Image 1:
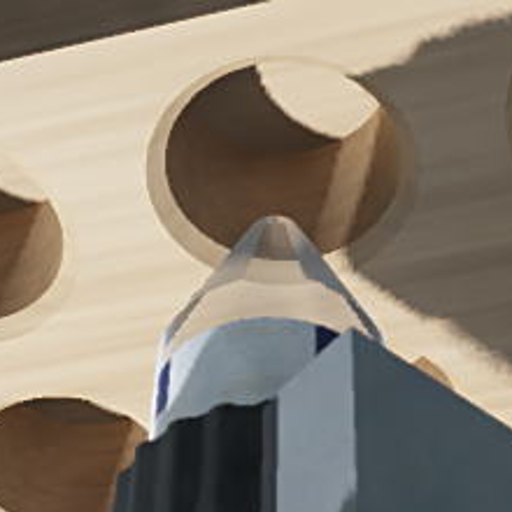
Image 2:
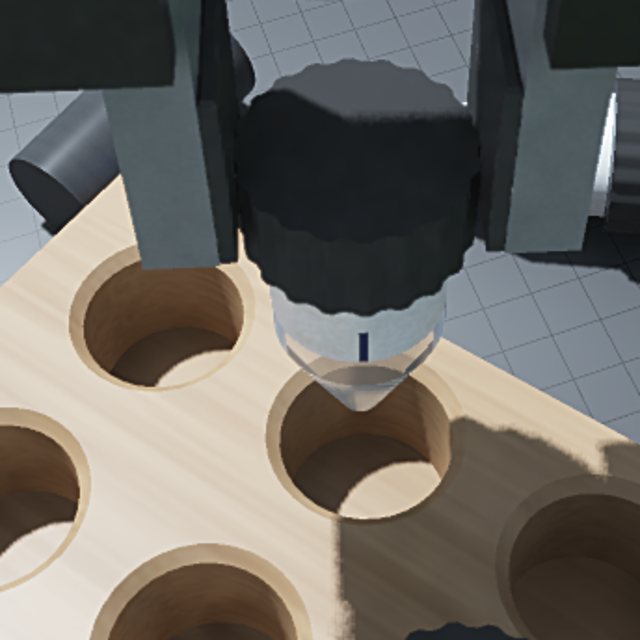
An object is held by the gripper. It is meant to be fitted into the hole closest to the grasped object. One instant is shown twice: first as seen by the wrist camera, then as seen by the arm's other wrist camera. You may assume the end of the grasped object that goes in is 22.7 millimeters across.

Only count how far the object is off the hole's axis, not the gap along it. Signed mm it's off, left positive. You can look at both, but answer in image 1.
0.8 mm
